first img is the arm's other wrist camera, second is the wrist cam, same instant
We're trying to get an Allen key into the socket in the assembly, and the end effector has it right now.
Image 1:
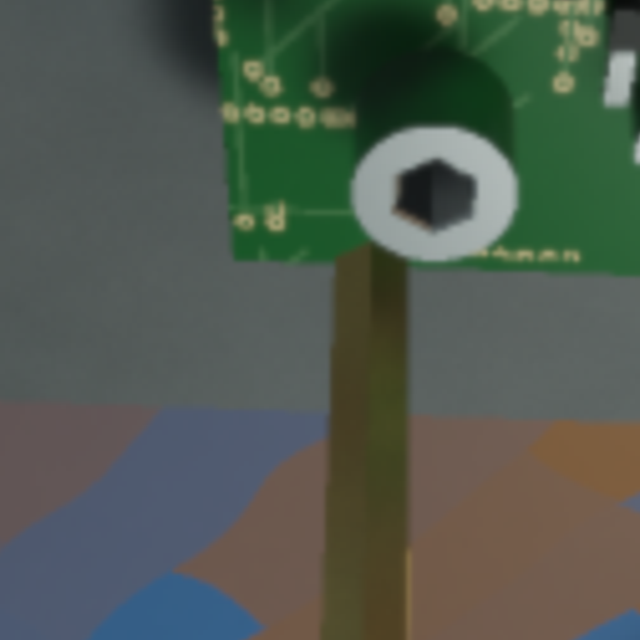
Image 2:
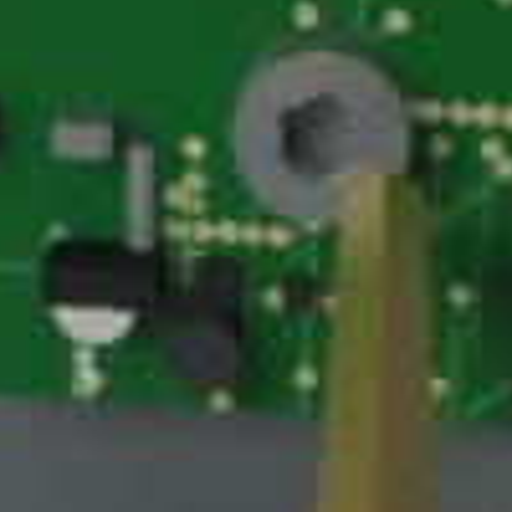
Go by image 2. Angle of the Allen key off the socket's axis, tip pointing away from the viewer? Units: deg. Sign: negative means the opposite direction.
-3
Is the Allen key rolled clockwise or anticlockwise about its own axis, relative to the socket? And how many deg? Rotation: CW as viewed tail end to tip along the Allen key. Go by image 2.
3° anticlockwise
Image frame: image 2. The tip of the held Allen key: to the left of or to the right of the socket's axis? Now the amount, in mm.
5.5 mm right
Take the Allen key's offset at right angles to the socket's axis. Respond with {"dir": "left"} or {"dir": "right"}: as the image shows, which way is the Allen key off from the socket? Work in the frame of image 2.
{"dir": "right"}
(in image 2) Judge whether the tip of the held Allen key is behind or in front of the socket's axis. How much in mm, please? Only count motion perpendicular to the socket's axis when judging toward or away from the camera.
1.8 mm behind
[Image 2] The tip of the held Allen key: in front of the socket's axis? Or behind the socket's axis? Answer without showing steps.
Behind
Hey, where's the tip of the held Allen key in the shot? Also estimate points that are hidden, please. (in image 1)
(372, 272)
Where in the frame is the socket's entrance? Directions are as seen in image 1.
(434, 196)
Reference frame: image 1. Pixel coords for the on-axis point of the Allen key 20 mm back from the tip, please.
(369, 442)
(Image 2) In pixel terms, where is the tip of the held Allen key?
(383, 208)
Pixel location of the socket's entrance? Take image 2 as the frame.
(321, 139)
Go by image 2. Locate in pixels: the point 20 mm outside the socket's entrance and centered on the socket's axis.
(312, 217)
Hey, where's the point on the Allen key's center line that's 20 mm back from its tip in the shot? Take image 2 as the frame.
(381, 316)
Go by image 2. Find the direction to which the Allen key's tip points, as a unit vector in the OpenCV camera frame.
[0.02, -0.50, 0.87]
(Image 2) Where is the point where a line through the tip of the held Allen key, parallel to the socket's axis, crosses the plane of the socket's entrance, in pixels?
(384, 165)
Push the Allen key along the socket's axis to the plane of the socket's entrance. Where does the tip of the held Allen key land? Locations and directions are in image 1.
(375, 177)
